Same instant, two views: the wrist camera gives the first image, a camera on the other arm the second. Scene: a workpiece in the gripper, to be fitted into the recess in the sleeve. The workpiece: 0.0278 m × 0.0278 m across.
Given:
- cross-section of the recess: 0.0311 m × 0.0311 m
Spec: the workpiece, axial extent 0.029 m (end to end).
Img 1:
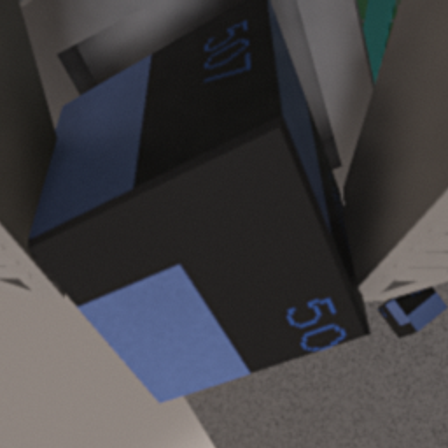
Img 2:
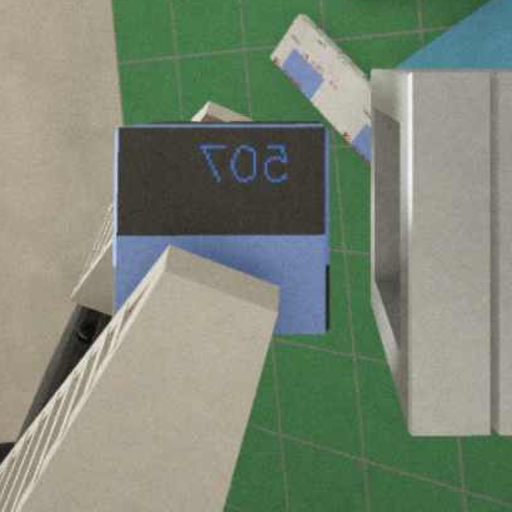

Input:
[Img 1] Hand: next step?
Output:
Turn the workpiece 3.3° clockwise, as seen from its back end. Then guide it straight in.

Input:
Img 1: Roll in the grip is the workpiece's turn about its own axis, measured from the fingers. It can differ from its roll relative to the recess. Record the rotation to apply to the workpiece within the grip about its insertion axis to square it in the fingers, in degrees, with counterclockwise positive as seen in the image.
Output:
-27.1°

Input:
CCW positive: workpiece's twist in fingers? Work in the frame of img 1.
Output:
+27.1°
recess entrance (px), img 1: (208, 113)
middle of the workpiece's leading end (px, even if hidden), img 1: (208, 149)
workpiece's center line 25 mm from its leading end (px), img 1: (207, 268)
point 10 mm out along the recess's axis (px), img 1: (208, 150)
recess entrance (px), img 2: (385, 213)
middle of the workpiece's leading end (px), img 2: (325, 212)
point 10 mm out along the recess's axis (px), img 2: (322, 213)
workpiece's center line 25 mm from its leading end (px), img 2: (165, 213)
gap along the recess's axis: 9 mm
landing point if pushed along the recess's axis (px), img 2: (385, 212)
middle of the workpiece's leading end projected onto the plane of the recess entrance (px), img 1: (208, 114)
